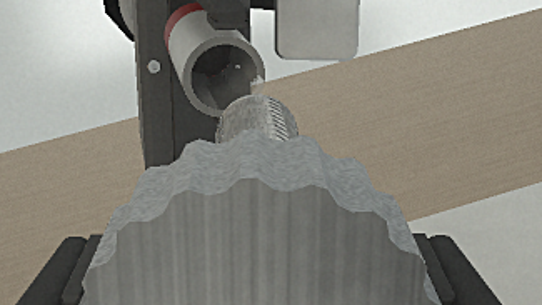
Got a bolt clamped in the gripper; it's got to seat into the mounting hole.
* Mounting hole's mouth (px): [224, 77]
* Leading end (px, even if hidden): [256, 131]
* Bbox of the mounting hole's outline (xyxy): [190, 44, 257, 109]
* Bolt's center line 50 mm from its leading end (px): [257, 255]
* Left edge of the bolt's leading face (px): [220, 131]
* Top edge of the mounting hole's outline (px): [223, 44]
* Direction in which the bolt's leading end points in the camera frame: [0.00, -0.31, 0.95]
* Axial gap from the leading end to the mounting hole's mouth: 42.7 mm
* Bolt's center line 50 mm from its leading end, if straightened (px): [334, 252]
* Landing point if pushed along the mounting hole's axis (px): [222, 77]
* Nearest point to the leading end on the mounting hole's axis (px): [259, 131]
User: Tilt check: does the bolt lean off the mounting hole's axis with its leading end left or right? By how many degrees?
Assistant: Right, 12 deg
